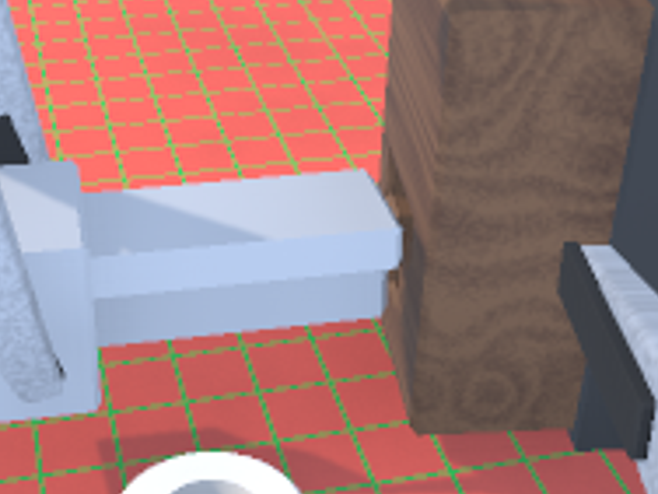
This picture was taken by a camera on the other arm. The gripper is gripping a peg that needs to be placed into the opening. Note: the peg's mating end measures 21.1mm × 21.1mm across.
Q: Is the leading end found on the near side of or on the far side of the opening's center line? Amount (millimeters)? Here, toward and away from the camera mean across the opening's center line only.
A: Can't tell exactly from this view: somewhere between 15 mm to the near side and 1 mm to the near side. I'd look again from closer, or from another side.
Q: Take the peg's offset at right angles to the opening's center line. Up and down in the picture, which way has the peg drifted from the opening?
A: Down
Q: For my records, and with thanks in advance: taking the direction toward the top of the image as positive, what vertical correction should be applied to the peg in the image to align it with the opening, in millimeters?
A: +2 mm
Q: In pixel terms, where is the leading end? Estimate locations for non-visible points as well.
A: [385, 252]
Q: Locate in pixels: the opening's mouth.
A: [396, 241]
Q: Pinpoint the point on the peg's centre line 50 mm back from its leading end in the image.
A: [83, 282]
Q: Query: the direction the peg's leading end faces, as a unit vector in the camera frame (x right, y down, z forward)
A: [0.98, -0.09, 0.15]
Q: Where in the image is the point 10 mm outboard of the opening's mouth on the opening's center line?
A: [338, 243]
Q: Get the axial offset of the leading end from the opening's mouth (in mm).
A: 3 mm
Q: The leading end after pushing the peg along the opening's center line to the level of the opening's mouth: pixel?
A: [405, 251]
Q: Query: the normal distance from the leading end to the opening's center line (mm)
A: 9 mm
